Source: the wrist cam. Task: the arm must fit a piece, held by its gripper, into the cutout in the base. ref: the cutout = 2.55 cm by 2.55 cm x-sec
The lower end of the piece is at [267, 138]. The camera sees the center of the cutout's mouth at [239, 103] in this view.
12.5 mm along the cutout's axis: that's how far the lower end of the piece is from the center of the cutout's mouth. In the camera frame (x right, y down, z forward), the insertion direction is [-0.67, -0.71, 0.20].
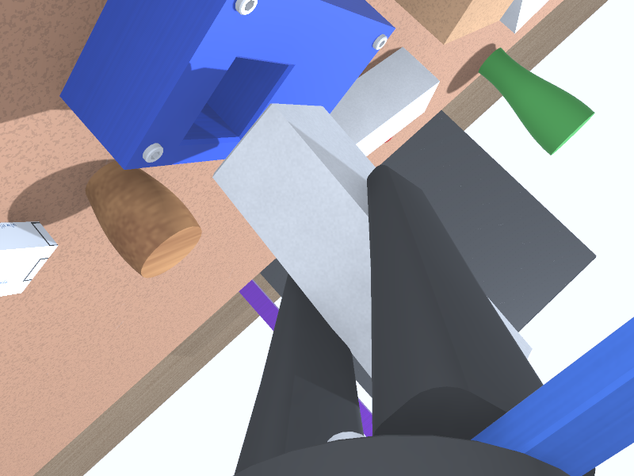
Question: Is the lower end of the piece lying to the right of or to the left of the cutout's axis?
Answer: left

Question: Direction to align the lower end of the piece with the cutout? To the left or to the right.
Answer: right

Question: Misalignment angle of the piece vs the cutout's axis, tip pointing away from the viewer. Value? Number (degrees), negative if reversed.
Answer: -1

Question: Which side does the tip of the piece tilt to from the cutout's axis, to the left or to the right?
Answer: right

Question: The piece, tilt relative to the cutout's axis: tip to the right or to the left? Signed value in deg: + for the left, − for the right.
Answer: -4

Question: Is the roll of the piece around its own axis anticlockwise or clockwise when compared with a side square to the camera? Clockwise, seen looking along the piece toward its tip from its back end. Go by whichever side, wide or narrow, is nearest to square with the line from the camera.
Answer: anticlockwise

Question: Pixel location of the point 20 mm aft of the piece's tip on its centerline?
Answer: [316, 197]

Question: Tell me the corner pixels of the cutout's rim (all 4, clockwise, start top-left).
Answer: [237, 59], [291, 67], [241, 139], [183, 142]

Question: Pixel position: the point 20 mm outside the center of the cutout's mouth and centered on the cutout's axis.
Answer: [290, 156]

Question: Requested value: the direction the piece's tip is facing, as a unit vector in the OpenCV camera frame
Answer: [-0.62, -0.76, 0.19]

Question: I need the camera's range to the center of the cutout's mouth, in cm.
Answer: 16.1 cm

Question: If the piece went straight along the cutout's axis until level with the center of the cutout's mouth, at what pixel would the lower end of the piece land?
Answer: [235, 105]
